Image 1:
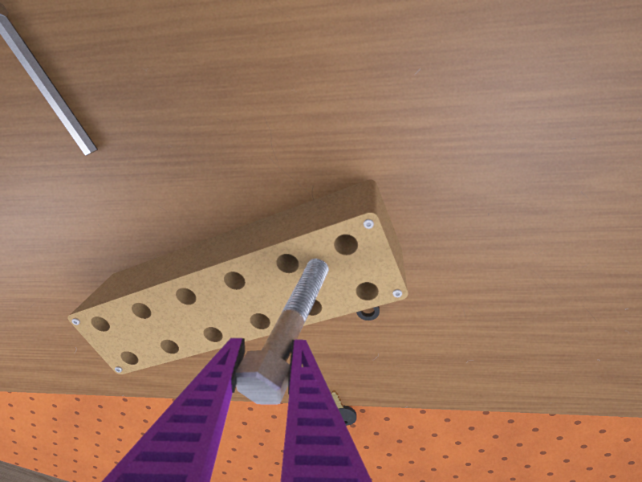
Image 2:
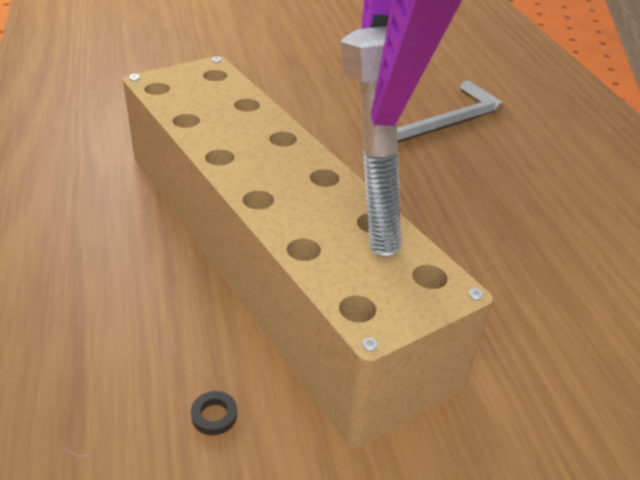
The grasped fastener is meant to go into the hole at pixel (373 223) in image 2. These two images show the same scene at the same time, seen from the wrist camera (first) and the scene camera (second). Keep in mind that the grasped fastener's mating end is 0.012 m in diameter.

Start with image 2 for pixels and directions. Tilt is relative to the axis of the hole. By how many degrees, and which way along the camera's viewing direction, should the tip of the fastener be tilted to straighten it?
9° away from the camera
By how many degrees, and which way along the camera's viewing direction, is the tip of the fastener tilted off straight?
9° toward the camera
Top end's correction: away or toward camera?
toward
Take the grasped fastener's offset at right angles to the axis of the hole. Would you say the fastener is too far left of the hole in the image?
No
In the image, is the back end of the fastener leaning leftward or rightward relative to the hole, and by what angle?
Leftward, 10°
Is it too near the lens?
Yes
